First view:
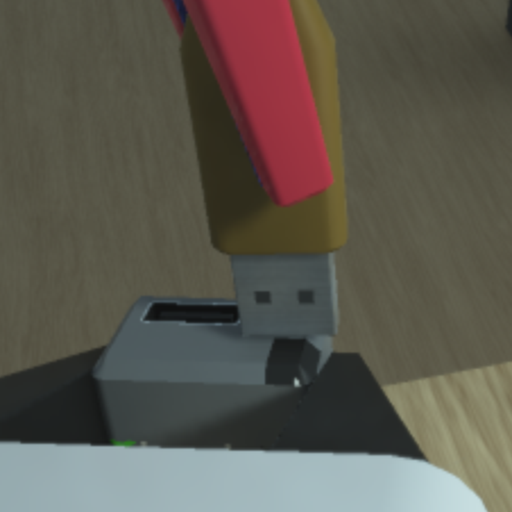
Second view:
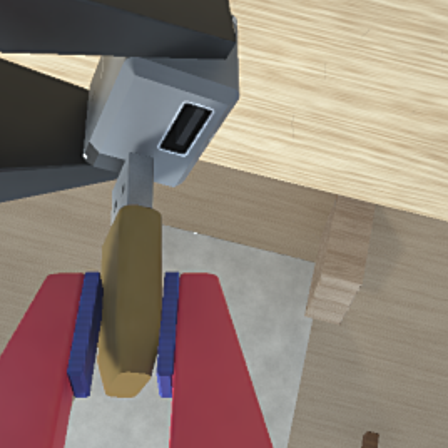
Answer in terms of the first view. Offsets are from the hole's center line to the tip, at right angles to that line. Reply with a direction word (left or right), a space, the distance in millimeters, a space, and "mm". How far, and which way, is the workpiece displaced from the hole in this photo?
right 12 mm
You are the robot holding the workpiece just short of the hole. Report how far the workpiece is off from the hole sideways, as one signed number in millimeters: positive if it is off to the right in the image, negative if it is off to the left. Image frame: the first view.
+12 mm
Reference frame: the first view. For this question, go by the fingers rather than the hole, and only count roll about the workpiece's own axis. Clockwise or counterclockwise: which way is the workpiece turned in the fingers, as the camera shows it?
clockwise
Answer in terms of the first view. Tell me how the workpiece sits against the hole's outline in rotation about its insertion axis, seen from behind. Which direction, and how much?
Counterclockwise, 3 degrees
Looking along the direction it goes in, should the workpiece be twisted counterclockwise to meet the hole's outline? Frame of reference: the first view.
No.
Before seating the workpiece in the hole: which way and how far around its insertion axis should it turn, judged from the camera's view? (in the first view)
clockwise 3°
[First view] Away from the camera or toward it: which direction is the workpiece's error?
Toward the camera.
